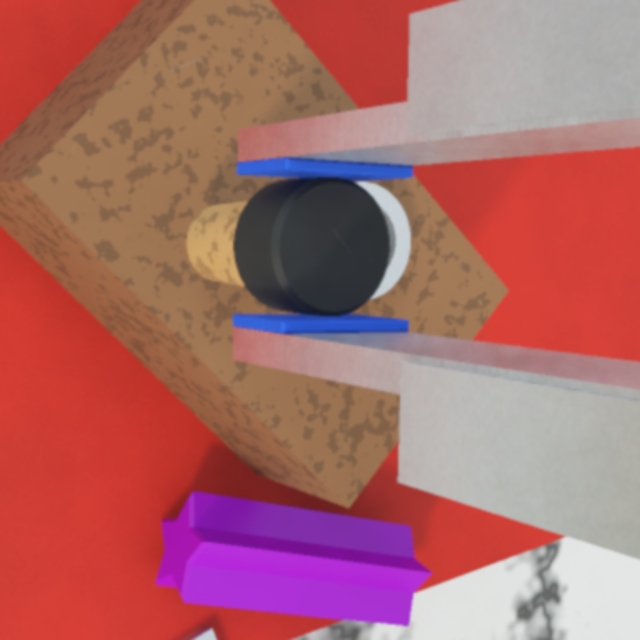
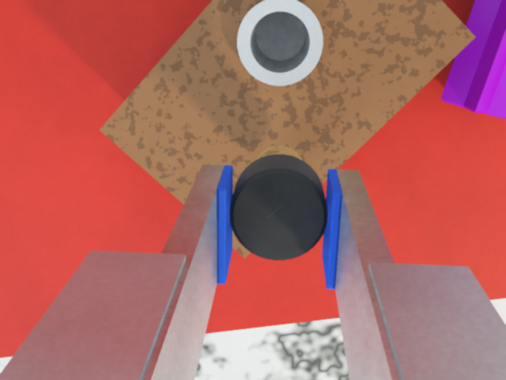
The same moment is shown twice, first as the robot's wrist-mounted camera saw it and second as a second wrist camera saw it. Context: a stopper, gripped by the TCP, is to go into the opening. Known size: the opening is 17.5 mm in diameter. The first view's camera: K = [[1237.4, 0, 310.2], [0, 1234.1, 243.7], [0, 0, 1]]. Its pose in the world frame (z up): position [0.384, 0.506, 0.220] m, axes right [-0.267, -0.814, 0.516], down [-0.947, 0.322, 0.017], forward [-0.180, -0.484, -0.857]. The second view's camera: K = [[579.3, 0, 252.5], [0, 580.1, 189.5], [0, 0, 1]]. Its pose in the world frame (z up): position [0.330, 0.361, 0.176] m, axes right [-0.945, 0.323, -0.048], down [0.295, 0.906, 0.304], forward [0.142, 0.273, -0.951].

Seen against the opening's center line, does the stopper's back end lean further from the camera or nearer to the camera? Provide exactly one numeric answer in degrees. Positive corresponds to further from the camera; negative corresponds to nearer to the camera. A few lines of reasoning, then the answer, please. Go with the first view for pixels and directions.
Tip at (221, 243)
30 mm back along its center line: (301, 245)
If it were straight, that would be at (301, 245)
The difference has a component of 0.0 px further from the camera
At about 5.03 px/mm, that's 0.0 / 5.03 = 0.0 mm
Its back end leans asin(0.0 / 30) = 0° that way
=> 0
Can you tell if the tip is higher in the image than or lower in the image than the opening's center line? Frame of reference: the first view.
Lower
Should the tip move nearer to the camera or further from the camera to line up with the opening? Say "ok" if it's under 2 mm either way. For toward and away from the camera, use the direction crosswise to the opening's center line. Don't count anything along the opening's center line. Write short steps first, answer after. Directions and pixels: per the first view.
Tip at (221, 243), opening at (362, 241)
Gap along the axis ≈ 6.7 mm
Pushed straight in, it lands at (206, 242)
Its miss has a component of 155.5 px nearer to the camera
Scale that way ≈ 4.24 px/mm
Offset = 155.5 / 4.24 = 36.7 mm
=> Further
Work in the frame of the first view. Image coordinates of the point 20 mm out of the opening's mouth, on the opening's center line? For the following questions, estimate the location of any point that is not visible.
(417, 242)
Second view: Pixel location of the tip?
(279, 169)
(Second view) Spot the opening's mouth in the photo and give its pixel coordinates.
(279, 42)
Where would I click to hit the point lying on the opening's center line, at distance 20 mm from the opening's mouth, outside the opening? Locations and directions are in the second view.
(279, 47)
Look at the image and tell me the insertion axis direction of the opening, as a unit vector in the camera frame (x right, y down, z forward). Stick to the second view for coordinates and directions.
[0.05, -0.30, 0.95]
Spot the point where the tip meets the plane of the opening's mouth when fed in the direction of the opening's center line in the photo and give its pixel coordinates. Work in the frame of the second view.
(279, 163)
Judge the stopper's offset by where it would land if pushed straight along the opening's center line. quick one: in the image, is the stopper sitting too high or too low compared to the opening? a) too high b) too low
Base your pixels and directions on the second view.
b
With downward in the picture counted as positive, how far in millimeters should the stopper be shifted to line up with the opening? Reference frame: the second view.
-36.7 mm
